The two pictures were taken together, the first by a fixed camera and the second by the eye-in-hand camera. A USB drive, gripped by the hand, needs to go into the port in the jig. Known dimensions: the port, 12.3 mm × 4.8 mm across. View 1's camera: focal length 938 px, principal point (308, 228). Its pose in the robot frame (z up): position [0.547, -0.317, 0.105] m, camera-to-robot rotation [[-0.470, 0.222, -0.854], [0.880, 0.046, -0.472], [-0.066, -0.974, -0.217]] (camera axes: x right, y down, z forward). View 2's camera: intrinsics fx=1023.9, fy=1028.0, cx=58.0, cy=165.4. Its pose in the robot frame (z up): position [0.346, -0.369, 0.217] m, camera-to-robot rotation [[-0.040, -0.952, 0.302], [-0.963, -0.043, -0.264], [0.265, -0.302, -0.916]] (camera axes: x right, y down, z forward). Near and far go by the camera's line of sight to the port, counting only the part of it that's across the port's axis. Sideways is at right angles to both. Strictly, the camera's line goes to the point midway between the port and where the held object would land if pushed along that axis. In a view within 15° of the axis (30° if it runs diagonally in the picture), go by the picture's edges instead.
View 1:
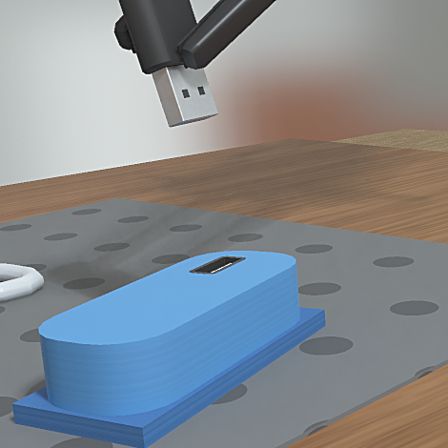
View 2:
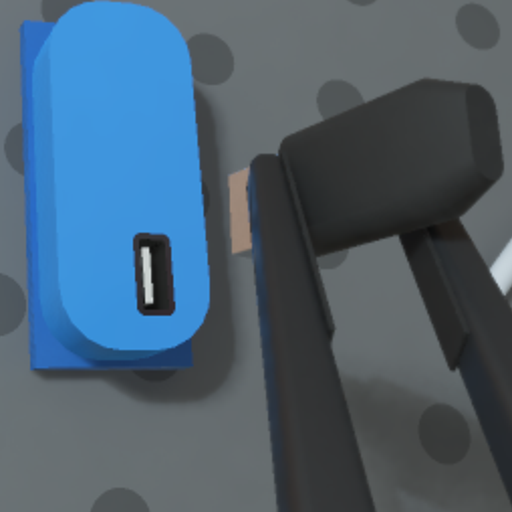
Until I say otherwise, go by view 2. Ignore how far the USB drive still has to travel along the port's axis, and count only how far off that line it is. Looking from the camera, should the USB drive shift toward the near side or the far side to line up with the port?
Near side
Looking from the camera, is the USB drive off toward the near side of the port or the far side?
Far side
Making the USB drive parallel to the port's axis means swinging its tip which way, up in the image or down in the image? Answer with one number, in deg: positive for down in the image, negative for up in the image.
8
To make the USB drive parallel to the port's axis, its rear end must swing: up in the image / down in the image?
Up
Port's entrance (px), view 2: (153, 274)
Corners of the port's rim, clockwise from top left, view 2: (138, 239), (164, 239), (169, 309), (143, 309)
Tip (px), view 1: (194, 121)
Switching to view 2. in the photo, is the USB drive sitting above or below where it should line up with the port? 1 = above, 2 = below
1
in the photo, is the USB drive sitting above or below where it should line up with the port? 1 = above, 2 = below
1
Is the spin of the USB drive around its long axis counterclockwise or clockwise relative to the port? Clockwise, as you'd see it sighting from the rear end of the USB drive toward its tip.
Clockwise
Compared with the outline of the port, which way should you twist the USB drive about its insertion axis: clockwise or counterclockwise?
Twist it counterclockwise.
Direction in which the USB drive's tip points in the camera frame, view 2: [-0.52, 0.27, 0.81]
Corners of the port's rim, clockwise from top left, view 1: (193, 271), (224, 257), (242, 258), (211, 272)
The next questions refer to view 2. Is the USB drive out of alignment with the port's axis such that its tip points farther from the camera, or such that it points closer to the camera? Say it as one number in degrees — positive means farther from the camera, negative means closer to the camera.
-14
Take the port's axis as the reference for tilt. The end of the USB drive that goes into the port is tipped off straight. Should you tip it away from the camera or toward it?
away
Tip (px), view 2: (241, 217)
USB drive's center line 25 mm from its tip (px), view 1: (157, 7)
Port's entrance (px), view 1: (218, 264)
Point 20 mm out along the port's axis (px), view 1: (210, 175)
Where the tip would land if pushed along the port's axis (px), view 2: (162, 264)
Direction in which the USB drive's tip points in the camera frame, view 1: [0.30, 0.95, 0.07]
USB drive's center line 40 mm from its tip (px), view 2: (476, 134)
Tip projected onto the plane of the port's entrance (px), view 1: (207, 266)
